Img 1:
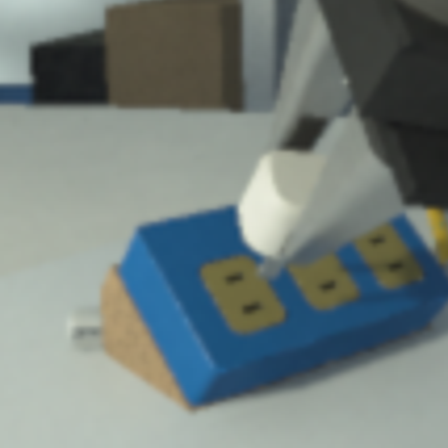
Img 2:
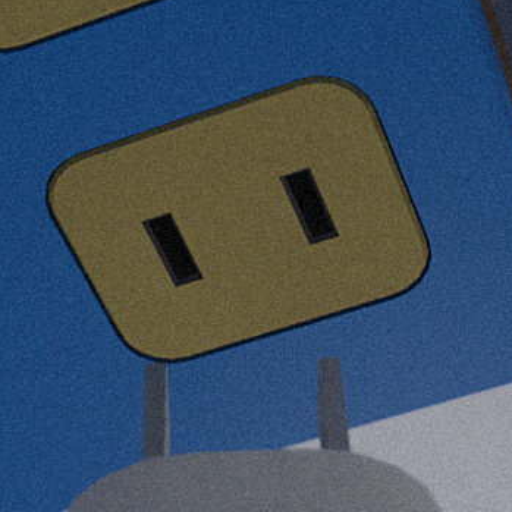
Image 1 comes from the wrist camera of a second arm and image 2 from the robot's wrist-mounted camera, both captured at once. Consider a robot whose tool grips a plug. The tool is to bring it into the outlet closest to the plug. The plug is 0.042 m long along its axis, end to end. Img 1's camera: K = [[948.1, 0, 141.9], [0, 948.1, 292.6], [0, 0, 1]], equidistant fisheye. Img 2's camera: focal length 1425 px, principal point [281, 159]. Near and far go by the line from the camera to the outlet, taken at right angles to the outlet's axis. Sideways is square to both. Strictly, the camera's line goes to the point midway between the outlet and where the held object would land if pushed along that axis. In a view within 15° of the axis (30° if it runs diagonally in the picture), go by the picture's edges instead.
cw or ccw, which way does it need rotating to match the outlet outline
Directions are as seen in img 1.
ccw
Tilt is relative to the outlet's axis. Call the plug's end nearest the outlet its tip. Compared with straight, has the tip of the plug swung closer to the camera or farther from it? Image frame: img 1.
farther
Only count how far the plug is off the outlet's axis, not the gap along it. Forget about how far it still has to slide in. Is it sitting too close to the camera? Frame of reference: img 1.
Yes
